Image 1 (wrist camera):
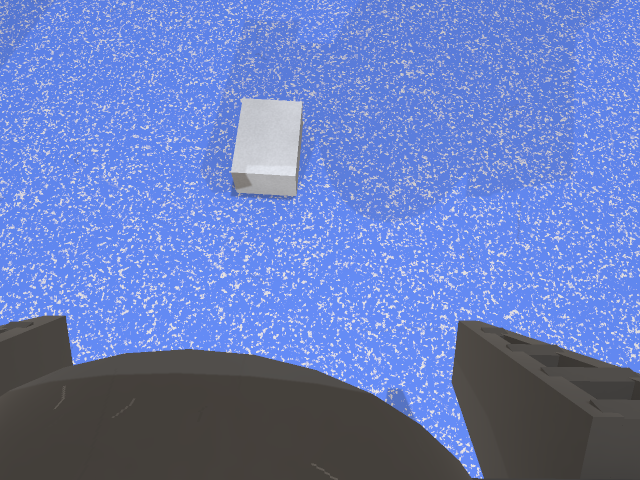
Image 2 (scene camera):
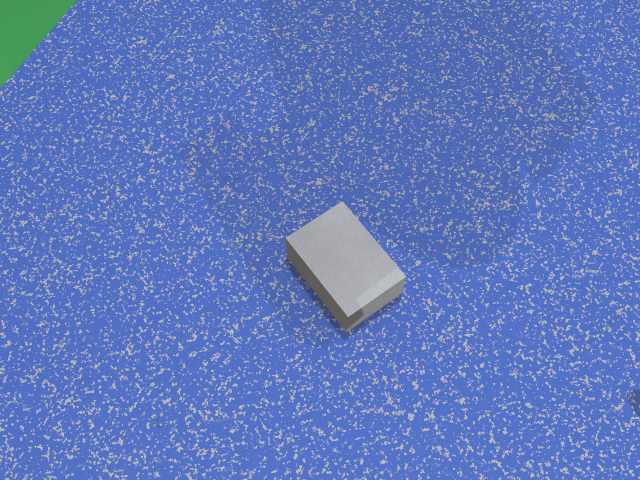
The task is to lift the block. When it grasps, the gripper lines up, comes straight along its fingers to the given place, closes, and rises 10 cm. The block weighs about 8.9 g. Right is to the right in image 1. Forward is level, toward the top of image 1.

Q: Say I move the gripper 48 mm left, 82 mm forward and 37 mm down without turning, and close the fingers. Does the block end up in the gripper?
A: No

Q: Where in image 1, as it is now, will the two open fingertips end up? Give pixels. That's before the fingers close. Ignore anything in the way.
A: (34, 134) and (264, 138)
